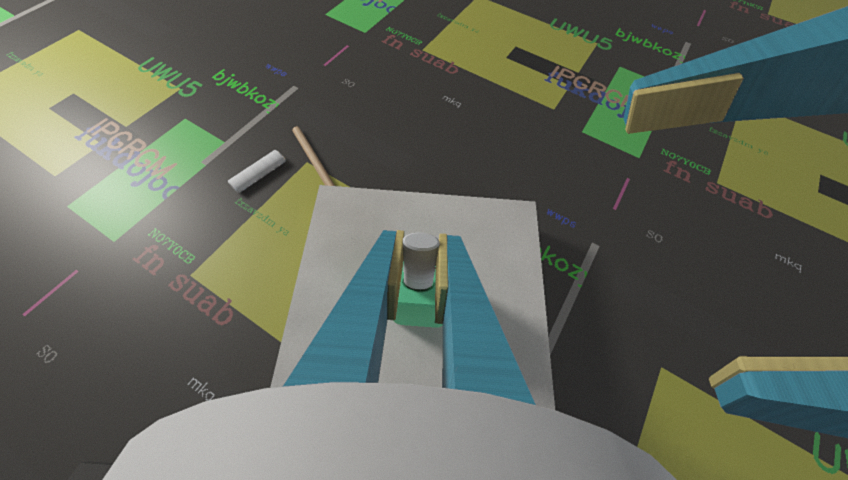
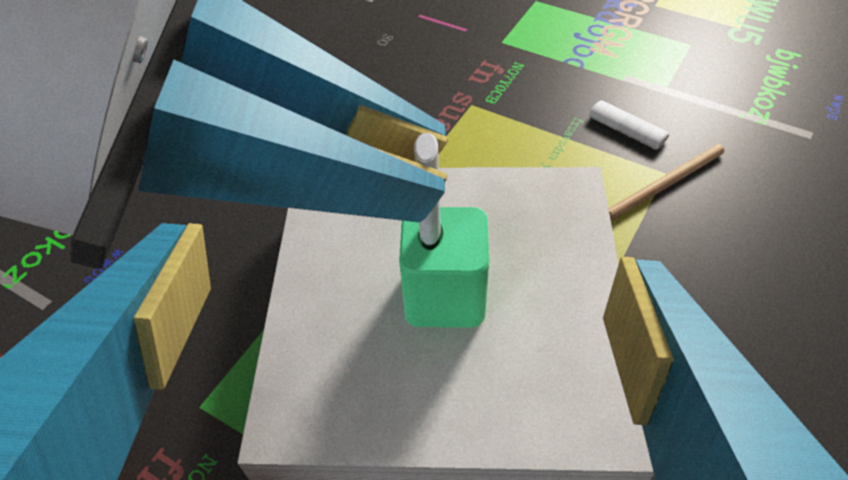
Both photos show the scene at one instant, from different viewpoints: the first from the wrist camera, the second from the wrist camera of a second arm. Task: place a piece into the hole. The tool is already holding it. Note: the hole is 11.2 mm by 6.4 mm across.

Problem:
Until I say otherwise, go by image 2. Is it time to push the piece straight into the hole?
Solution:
Yes. It's lined up and straight, so guide it straight in.
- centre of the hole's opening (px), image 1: (418, 282)
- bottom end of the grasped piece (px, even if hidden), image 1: (418, 282)
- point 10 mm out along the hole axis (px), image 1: (419, 272)
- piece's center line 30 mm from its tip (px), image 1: (420, 247)
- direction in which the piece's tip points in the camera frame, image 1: [-0.04, 0.46, 0.88]
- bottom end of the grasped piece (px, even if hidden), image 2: (430, 231)
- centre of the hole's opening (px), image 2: (430, 233)
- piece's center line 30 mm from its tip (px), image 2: (426, 158)
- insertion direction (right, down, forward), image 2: [0.04, 0.61, 0.79]
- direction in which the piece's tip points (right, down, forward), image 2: [0.05, 0.61, 0.79]
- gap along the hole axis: 1.1 mm
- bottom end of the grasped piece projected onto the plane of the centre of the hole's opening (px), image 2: (430, 233)
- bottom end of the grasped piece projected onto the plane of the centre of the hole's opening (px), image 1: (418, 283)
